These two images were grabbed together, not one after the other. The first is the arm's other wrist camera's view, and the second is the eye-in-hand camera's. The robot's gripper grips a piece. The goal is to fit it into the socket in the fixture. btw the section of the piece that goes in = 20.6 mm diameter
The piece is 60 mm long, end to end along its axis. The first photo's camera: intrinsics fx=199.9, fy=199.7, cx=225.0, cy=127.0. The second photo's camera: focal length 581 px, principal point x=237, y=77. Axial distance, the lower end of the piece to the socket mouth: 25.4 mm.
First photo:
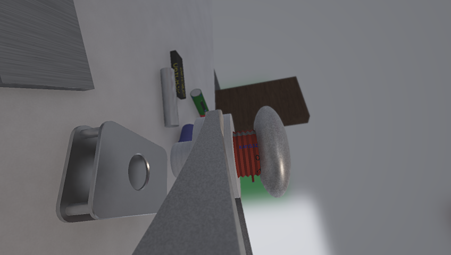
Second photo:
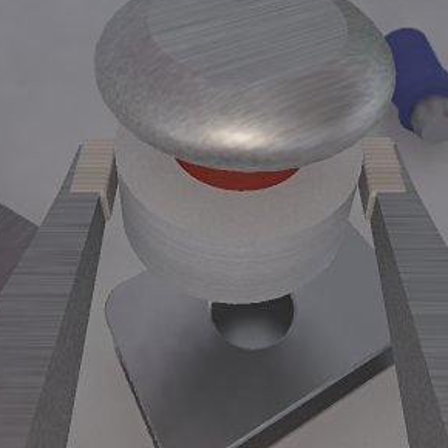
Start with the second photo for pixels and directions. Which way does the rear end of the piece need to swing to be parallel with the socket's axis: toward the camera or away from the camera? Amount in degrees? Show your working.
Tip at x=231, y=246
50 mm back along its center line: x=244, y=69
If it were straight, that would be at x=229, y=72
The difference has a component of 3.3 px away from the camera
At about 3.72 px/mm, that's 3.3 / 3.72 = 0.9 mm
Its rear end leans asin(0.9 / 50) = 1° that way, so its tip points toward the camera
=> 1° toward
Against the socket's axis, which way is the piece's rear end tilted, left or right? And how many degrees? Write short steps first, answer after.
Tip at x=231, y=246
50 mm back along its center line: x=244, y=69
If it were straight, that would be at x=229, y=72
The difference has a component of 14.9 px right
At about 5.92 px/mm, that's 14.9 / 5.92 = 2.5 mm
Its rear end leans asin(2.5 / 50) = 3° that way, so its tip points left
=> 3° right
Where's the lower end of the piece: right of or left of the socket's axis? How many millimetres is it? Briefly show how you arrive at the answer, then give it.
Tip at x=231, y=246, socket at x=252, y=305
Gap along the axis ≈ 25.4 mm
Pushed straight in, it lands at x=232, y=305
Its miss has a component of 20.3 px left
Scale that way ≈ 3.99 px/mm
Offset = 20.3 / 3.99 = 5.1 mm
=> 5.1 mm left
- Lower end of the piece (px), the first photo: x=176, y=160
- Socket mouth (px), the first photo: x=139, y=171
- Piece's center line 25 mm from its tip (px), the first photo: x=219, y=156
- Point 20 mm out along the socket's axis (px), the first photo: x=171, y=167
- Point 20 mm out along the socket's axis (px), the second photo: x=253, y=260
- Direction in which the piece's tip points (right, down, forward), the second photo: [-0.05, 0.78, 0.62]
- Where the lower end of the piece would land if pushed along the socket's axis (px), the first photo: x=135, y=166
